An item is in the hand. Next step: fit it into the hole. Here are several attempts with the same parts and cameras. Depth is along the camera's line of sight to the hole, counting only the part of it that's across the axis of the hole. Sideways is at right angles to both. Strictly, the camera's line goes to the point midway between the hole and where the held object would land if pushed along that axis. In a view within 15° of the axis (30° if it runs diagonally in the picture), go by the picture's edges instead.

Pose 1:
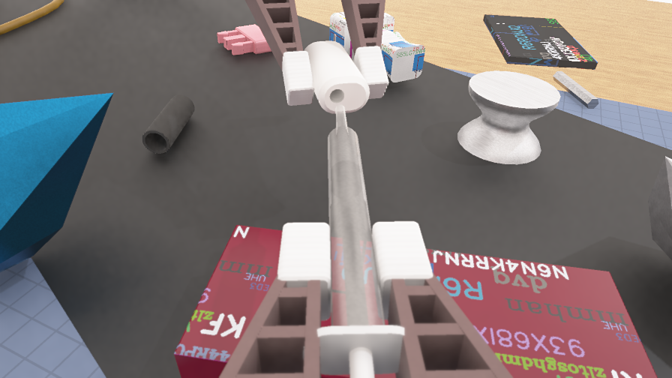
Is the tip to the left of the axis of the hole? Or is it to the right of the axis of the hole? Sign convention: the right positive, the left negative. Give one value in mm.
-1.0
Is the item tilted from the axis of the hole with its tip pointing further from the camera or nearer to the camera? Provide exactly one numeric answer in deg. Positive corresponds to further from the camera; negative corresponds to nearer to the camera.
8
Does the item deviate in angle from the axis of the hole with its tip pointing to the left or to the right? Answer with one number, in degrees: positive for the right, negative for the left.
8
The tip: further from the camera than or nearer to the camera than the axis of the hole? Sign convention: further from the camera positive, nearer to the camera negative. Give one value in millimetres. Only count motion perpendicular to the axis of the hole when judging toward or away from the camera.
0.8
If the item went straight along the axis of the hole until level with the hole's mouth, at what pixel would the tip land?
(335, 99)
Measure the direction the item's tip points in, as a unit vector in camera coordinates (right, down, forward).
[-0.02, -0.54, 0.84]

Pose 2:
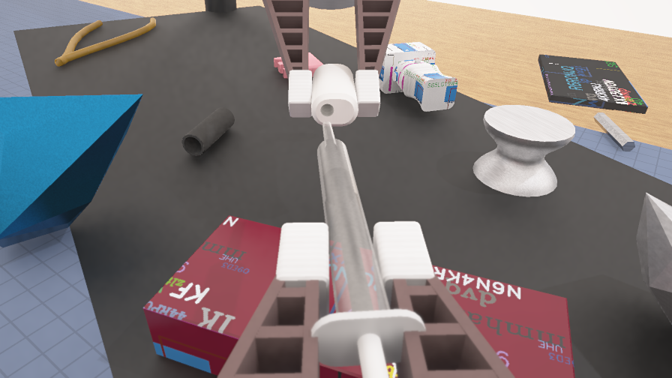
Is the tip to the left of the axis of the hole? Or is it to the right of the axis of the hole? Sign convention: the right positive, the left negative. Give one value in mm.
-0.3
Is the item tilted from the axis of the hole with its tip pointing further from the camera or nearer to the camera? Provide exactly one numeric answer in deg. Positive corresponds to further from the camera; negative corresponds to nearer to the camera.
5
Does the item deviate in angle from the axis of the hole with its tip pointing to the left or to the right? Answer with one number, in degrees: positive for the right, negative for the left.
-3
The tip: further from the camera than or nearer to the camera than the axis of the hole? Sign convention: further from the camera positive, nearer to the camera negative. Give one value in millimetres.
-4.1
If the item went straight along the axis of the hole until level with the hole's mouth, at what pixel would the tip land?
(326, 100)
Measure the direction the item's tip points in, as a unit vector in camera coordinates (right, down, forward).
[-0.08, -0.46, 0.88]

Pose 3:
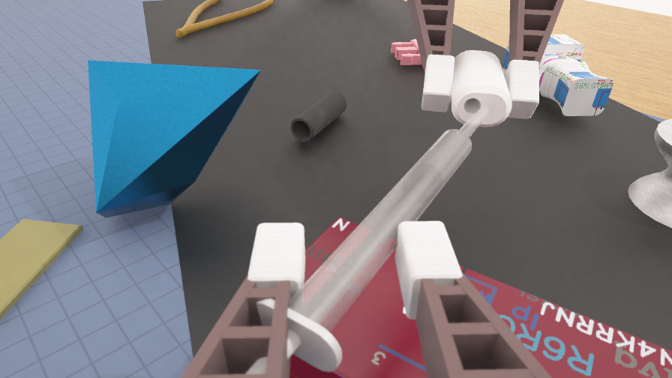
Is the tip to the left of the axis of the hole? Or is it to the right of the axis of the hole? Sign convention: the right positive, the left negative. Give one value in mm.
3.3
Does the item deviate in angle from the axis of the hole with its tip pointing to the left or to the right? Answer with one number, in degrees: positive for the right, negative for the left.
21
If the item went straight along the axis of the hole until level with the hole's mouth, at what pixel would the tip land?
(483, 106)
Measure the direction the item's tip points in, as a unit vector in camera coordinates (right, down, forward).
[0.54, -0.50, 0.67]

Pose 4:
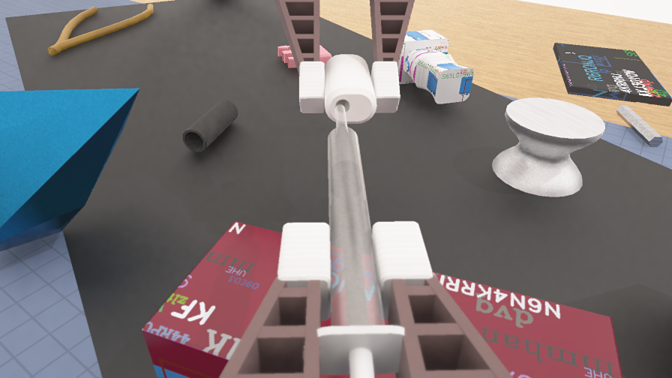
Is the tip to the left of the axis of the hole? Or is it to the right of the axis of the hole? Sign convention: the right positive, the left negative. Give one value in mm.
-1.0
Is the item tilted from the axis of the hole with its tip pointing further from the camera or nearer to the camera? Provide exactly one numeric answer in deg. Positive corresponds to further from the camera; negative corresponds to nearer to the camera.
1
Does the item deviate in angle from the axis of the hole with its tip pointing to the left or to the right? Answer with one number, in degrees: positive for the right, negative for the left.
0
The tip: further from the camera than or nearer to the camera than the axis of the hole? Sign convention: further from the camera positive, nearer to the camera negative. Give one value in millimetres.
-2.8
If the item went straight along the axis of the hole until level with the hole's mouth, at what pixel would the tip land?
(339, 99)
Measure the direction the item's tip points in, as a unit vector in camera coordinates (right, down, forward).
[-0.02, -0.54, 0.84]

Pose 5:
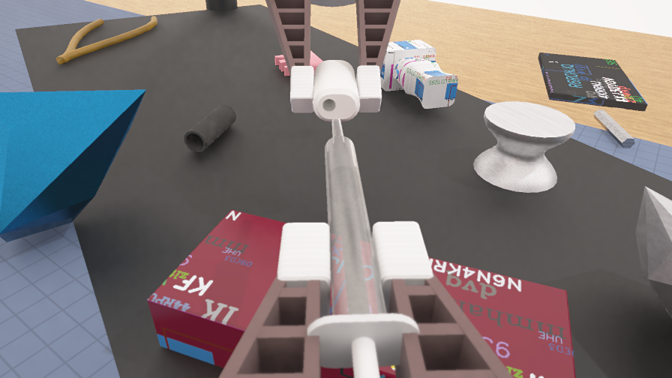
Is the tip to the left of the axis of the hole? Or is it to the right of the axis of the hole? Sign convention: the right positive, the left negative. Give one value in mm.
2.4
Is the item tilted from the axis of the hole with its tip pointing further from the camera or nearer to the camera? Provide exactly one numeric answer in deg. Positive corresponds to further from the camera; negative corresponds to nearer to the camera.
4
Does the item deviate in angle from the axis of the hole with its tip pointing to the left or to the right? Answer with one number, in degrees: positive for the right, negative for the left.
-1
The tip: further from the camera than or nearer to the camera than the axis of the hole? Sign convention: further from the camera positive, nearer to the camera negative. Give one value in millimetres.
-4.2
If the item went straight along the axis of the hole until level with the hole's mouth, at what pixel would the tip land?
(334, 95)
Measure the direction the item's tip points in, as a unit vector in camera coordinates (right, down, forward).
[-0.04, -0.48, 0.88]

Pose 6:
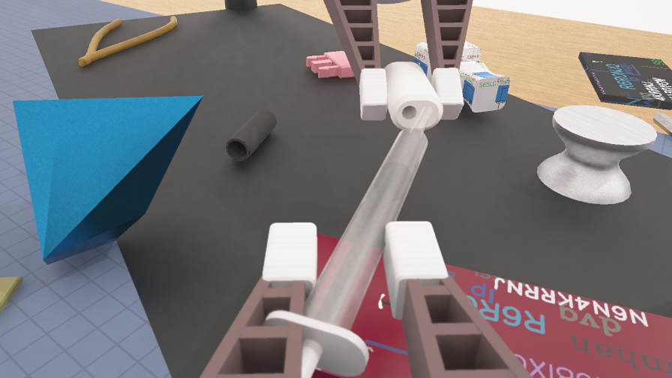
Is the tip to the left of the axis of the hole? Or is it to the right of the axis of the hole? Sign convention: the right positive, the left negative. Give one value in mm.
6.0
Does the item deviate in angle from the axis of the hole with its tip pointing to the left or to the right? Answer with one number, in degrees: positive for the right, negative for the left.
20
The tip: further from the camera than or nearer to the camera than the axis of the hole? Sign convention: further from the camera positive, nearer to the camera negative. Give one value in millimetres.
-2.9
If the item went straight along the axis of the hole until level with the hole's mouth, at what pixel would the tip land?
(422, 98)
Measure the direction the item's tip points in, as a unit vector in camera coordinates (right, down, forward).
[0.34, -0.52, 0.78]

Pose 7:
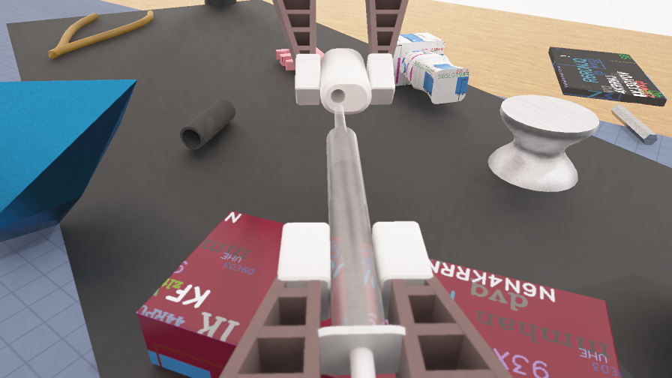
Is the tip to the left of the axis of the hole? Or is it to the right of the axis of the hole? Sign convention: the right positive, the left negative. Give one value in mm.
-0.1
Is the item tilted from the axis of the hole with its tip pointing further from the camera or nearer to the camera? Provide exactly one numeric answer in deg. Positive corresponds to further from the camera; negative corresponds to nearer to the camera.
0
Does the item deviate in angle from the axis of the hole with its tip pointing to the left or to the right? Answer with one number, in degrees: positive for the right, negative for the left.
0
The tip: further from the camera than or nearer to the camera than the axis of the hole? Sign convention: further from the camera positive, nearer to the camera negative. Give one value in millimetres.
-0.1
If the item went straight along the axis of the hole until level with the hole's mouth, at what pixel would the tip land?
(337, 96)
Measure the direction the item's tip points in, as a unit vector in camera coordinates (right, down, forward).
[-0.03, -0.54, 0.84]

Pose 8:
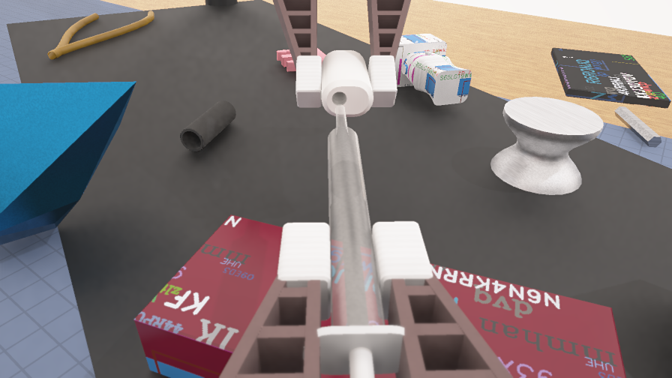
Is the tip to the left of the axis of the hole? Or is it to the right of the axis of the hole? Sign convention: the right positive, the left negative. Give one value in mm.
0.0
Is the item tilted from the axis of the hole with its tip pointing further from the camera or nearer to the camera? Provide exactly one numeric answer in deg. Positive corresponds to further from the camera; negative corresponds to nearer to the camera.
0
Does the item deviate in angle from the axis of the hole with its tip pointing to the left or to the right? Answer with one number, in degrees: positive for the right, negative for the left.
0
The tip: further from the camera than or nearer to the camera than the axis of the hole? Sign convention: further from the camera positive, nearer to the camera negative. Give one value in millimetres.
0.0
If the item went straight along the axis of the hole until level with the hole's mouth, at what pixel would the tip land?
(339, 98)
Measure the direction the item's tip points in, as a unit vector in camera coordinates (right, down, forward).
[-0.02, -0.54, 0.84]
